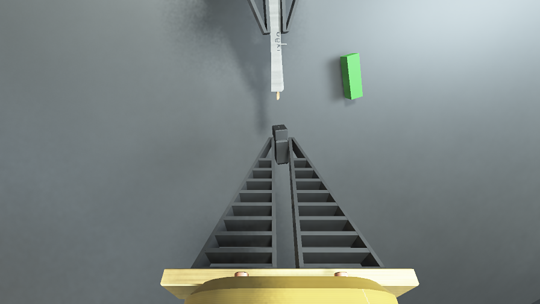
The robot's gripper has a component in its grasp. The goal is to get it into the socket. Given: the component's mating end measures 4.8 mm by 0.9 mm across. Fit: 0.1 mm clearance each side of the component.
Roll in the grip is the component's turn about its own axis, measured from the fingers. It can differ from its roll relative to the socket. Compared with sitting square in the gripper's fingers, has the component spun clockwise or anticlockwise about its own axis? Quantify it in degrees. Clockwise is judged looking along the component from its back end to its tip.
Can't tell exactly from this view: probably between 33° clockwise and 26° anticlockwise. A closer look or another angle would help.

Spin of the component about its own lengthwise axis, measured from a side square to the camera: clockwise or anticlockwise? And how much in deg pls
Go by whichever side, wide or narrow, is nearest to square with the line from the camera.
Unclear from this view: probably between 33° clockwise and 25° anticlockwise. I'd look again from closer, or from another side.

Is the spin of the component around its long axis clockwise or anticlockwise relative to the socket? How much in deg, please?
Unclear from this view: probably between 32° clockwise and 26° anticlockwise. A closer look or another angle would help.

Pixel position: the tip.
(278, 98)

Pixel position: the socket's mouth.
(279, 127)

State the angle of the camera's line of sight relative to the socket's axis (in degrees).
73

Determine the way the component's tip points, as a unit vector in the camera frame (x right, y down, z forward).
[0.05, 0.91, 0.41]

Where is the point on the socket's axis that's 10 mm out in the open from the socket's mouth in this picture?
(278, 111)

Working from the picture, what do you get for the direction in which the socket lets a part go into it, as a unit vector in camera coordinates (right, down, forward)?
[0.07, 0.92, 0.38]

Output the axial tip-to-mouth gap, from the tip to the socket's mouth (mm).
18.0

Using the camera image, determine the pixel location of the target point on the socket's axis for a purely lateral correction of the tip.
(278, 98)

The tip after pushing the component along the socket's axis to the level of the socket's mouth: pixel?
(279, 127)
